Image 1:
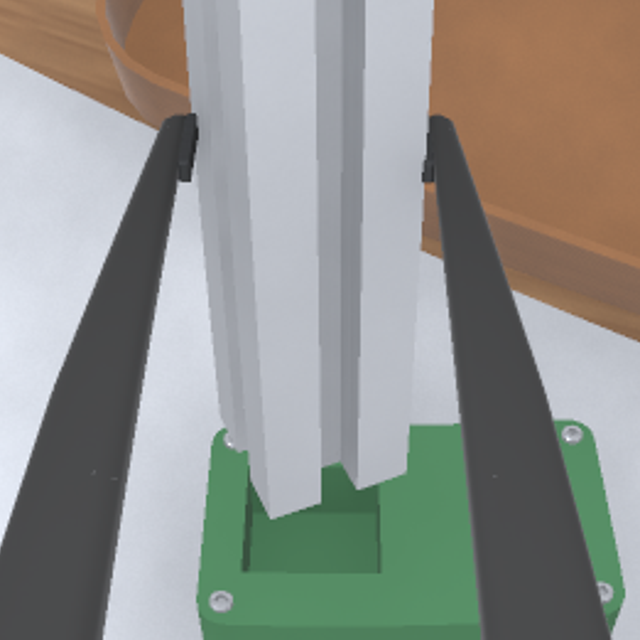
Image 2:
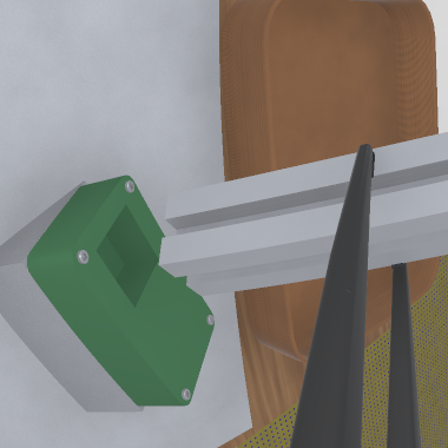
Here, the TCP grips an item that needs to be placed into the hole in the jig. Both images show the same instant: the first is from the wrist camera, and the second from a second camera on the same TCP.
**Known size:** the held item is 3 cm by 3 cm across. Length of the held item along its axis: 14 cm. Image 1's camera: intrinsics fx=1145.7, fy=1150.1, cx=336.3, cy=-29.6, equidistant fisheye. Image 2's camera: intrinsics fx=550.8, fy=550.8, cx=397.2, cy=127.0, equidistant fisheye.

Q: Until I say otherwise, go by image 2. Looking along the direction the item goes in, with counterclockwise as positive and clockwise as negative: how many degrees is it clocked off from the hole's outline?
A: 24°

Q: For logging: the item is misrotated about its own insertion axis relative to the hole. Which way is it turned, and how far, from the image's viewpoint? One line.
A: counterclockwise 24 degrees

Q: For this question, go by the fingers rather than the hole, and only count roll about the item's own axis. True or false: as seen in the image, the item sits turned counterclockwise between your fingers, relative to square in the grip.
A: True

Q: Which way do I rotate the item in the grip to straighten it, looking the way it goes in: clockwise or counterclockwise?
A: clockwise
